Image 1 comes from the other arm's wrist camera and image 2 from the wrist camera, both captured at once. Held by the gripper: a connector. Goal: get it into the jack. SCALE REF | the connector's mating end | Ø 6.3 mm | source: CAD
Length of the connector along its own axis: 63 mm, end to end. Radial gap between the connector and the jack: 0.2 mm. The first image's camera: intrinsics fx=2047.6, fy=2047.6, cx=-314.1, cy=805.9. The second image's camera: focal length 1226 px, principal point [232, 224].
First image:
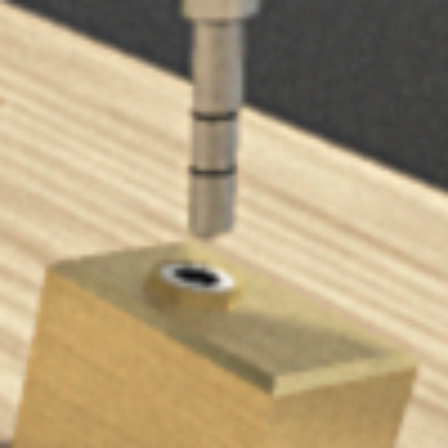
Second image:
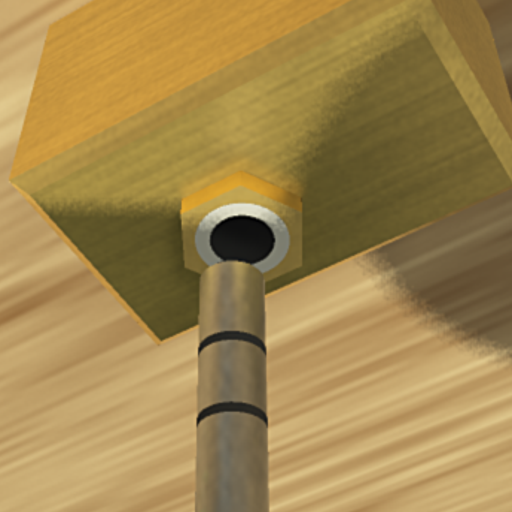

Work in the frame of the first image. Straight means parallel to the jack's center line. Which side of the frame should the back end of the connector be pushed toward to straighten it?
Right
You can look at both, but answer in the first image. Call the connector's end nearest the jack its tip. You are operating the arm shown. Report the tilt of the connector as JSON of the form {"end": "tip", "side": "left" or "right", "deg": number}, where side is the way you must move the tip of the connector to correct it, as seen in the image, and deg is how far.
{"end": "tip", "side": "left", "deg": 11}
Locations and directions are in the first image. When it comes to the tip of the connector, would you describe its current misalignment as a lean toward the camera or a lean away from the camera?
Away
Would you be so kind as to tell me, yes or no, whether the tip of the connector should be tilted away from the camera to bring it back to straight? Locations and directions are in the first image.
No
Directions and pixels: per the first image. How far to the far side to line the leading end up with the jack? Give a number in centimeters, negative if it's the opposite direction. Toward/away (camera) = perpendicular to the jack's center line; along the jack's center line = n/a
-0.1
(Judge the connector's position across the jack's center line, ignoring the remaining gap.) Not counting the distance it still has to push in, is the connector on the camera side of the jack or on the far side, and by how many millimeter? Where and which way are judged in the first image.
On the far side, 1 mm.
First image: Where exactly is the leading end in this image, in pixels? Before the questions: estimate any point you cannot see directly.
[210, 233]
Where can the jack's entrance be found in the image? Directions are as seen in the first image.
[196, 276]
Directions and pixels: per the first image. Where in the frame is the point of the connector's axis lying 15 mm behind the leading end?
[215, 125]
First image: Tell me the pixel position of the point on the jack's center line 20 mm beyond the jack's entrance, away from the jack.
[231, 132]
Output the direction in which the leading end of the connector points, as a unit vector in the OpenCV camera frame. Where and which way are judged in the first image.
[0.11, 0.80, 0.59]
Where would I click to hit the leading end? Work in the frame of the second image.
[232, 273]
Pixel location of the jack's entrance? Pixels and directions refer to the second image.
[242, 240]
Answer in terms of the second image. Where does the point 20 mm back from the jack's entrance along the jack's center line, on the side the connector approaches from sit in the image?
[239, 383]
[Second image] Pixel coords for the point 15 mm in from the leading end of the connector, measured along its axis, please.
[232, 405]
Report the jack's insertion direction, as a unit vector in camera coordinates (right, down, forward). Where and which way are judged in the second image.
[0.02, -0.63, 0.78]
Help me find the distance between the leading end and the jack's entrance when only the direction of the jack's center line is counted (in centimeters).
0.6 cm
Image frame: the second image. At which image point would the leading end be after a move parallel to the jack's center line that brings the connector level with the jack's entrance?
[233, 235]
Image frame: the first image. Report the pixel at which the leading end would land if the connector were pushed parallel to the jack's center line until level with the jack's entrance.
[200, 274]
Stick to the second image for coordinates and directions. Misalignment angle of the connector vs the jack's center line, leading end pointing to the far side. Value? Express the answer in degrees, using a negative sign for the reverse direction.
-11
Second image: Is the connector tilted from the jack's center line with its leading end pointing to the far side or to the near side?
Near side
